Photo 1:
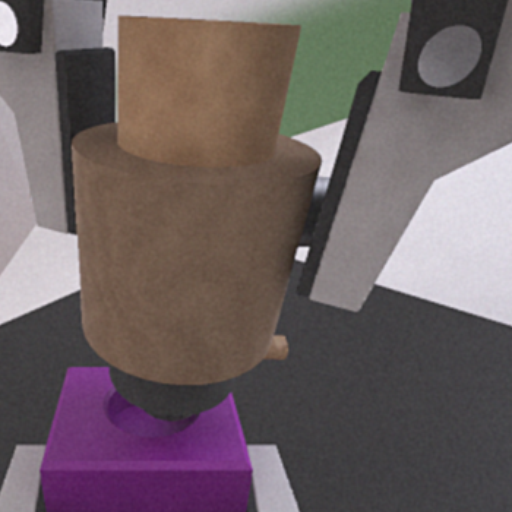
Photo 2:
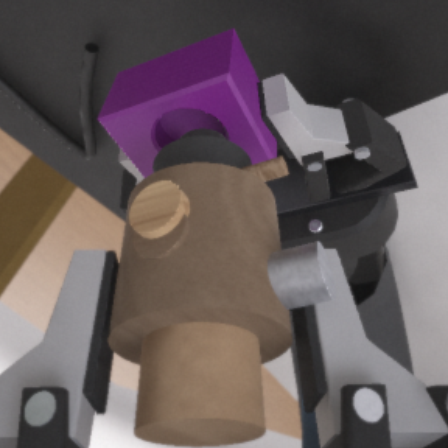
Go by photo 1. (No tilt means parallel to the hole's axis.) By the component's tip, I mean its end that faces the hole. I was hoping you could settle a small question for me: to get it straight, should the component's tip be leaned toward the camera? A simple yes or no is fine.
Yes

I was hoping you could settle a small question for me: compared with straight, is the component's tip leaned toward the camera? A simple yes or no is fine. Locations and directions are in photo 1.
No

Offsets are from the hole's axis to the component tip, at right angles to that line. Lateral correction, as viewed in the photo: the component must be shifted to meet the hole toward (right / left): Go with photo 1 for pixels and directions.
Left

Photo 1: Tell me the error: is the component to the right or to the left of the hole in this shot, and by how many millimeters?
To the right, 3.6 millimeters

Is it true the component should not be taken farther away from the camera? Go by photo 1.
No

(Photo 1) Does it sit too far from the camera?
No.

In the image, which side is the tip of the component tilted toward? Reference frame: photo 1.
Left

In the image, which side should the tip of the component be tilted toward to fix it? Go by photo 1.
Right
